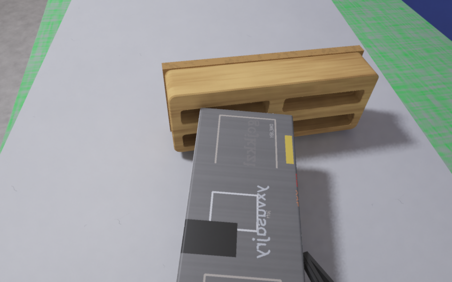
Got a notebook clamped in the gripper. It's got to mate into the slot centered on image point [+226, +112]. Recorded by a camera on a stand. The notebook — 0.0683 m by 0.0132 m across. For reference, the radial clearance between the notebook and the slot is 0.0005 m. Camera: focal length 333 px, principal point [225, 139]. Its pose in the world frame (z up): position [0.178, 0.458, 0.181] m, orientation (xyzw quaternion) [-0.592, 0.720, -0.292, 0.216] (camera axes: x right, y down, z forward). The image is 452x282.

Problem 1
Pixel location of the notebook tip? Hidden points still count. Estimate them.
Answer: [245, 116]
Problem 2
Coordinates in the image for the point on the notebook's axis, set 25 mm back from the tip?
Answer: [245, 143]
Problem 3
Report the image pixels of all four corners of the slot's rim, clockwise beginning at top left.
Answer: [180, 111], [270, 100], [267, 114], [181, 124]
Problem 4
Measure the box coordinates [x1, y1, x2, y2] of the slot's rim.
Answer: [180, 100, 270, 124]
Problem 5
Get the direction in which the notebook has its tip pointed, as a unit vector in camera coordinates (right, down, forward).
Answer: [0.06, -0.80, 0.59]
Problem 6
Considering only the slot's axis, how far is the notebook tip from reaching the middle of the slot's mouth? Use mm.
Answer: 10.0 mm
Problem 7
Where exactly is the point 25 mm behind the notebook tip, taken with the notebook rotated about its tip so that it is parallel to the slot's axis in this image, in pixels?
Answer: [254, 140]
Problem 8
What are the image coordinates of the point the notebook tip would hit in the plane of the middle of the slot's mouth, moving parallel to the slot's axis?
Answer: [242, 107]
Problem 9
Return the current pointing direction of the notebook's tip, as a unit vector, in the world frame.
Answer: [0.96, -0.26, 0.11]
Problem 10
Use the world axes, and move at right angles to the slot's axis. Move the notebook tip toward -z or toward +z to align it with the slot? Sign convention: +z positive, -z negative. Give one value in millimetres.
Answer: -3.3
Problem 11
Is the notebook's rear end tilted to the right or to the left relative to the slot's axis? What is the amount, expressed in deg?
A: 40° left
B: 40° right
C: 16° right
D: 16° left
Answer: D
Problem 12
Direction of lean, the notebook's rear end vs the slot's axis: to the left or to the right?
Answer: Left
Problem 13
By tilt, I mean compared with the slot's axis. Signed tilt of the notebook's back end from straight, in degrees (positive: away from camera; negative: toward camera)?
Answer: +2°
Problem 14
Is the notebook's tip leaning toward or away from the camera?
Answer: It's leaning toward the camera.
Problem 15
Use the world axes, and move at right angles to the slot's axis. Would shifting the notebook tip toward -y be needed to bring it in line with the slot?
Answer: No
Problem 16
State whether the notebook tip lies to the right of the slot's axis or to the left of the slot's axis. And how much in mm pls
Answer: 13.4 mm right
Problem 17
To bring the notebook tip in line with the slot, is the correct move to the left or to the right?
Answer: Left
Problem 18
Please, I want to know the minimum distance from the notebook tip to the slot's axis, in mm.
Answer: 13.4
